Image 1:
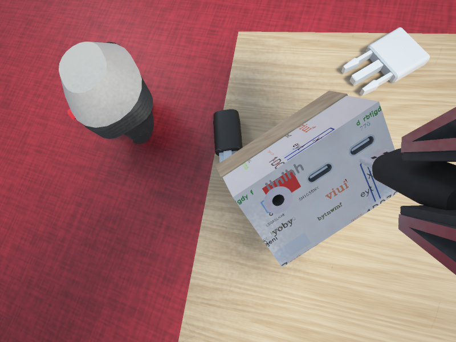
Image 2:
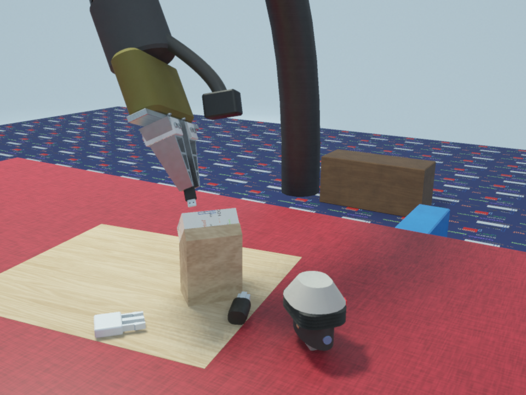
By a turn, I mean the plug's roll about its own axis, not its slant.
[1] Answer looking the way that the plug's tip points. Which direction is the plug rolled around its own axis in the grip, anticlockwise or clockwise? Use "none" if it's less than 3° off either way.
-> anticlockwise
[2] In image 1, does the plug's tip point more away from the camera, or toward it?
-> away
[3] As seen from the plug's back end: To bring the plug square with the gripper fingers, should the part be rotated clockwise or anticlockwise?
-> clockwise
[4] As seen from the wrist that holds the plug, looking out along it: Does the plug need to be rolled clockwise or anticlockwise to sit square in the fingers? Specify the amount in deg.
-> clockwise, 22°
